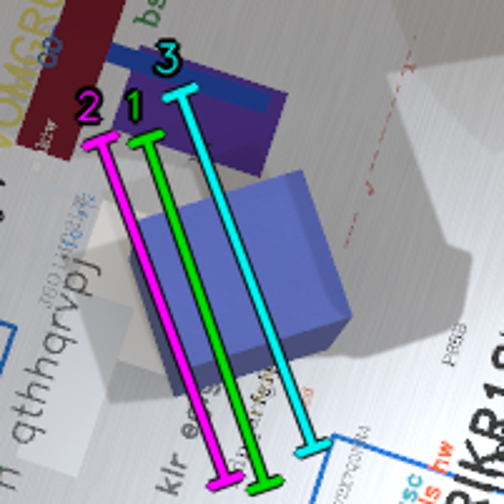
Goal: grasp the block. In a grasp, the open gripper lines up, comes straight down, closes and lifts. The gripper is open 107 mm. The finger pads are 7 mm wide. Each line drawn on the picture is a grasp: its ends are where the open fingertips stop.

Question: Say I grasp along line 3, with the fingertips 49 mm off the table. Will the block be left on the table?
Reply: No.
